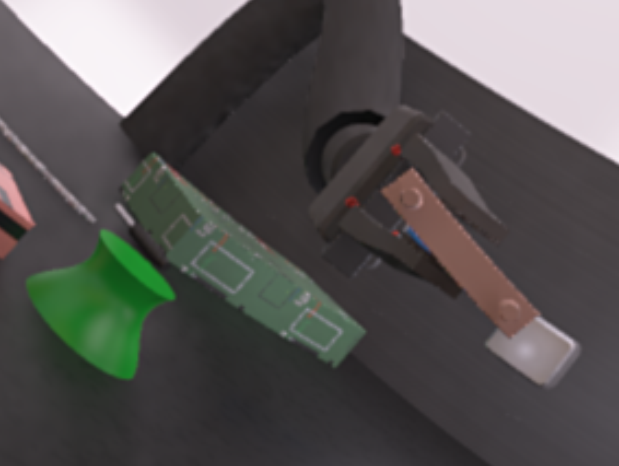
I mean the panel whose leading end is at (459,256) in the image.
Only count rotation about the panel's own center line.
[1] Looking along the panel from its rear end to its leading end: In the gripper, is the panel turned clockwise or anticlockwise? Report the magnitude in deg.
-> Anticlockwise, 13°
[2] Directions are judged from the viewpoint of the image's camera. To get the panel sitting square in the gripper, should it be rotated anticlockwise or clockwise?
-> Anticlockwise
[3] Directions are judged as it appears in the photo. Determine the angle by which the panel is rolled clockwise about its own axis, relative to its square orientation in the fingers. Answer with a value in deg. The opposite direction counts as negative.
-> 13
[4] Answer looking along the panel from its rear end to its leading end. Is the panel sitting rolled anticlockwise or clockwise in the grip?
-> Anticlockwise
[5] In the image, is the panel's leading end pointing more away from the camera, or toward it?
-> Toward
